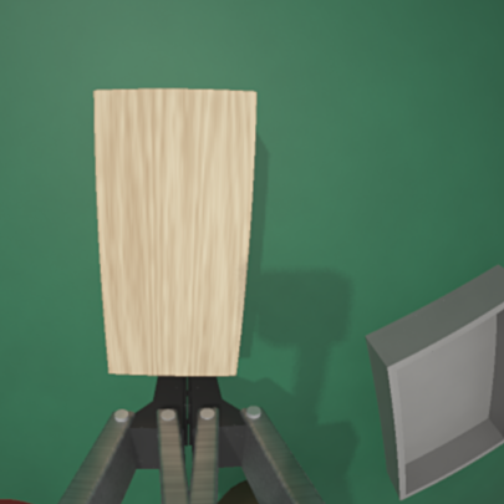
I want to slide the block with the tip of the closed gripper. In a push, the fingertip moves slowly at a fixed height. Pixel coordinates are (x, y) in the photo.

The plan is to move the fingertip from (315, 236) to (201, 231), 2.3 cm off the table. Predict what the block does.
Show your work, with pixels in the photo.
In the photo, it goes mostly left.
The center of mass is at (174, 229).
The push's line passes through the center of mass.
Pushing left, through the center of mass, slides it with almost no turn.
Answer: It slides along with almost no turn.
